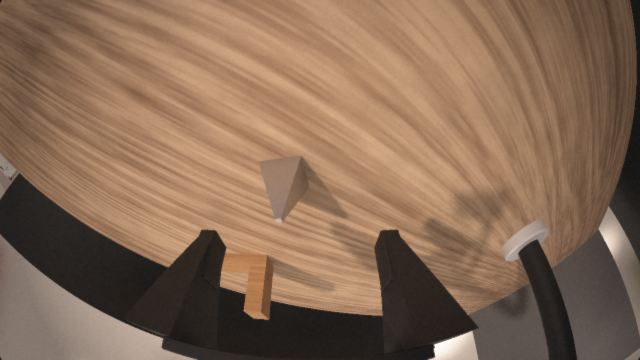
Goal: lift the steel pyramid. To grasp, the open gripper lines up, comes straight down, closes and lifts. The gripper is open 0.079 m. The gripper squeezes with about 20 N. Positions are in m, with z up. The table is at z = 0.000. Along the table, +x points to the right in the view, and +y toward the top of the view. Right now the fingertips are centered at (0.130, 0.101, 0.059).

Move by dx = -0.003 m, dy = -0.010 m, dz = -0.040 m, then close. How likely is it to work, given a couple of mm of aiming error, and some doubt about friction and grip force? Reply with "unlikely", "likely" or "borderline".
likely

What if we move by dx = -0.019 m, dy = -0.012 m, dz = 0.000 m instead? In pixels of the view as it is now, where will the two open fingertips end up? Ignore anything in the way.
(200, 247) and (337, 252)

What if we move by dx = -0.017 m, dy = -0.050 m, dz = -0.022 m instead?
(230, 248) and (335, 250)

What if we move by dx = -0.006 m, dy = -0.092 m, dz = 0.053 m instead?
(246, 354) and (350, 357)

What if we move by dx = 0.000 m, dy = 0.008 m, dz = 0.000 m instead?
(216, 230) and (380, 230)
